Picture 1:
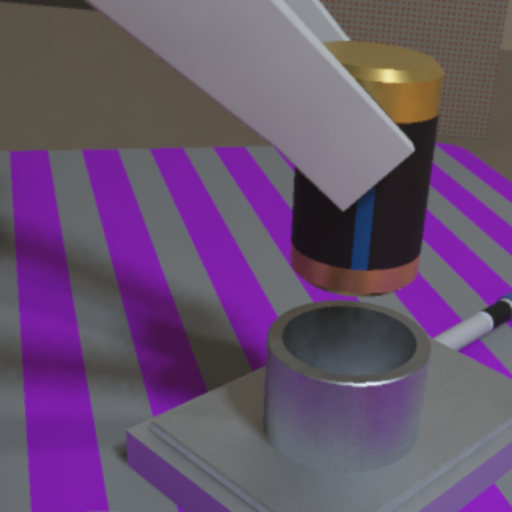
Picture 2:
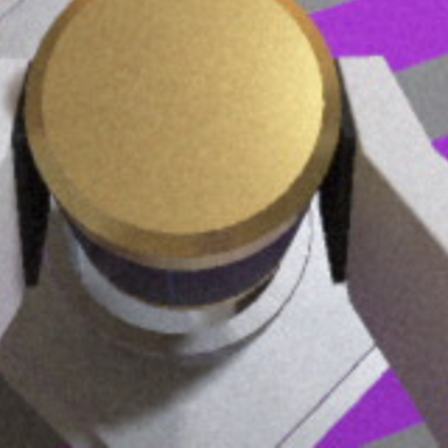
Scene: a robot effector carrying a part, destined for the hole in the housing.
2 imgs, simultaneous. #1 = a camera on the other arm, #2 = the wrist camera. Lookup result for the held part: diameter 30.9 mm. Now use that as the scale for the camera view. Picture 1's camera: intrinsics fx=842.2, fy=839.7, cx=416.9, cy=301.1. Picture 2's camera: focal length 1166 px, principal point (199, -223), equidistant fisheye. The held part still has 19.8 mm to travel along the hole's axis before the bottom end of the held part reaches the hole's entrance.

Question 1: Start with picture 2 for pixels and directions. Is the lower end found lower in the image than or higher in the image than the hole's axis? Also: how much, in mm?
1 mm lower
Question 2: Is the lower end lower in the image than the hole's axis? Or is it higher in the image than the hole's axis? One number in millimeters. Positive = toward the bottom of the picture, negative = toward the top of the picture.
1
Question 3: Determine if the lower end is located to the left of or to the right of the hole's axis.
Right
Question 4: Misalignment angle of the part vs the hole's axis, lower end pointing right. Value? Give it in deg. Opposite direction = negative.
0
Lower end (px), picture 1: (353, 271)
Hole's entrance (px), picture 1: (350, 338)
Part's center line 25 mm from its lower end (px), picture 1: (363, 172)
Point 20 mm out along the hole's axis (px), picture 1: (356, 267)
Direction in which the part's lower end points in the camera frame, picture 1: [-0.12, 0.88, 0.46]
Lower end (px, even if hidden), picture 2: (185, 203)
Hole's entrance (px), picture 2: (176, 224)
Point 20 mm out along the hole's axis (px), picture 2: (175, 197)
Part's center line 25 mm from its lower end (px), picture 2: (184, 160)
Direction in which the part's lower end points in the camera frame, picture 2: [0.00, 0.54, 0.84]
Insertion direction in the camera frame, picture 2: [-0.01, 0.54, 0.84]
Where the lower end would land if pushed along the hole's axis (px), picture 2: (185, 228)
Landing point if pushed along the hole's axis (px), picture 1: (347, 341)
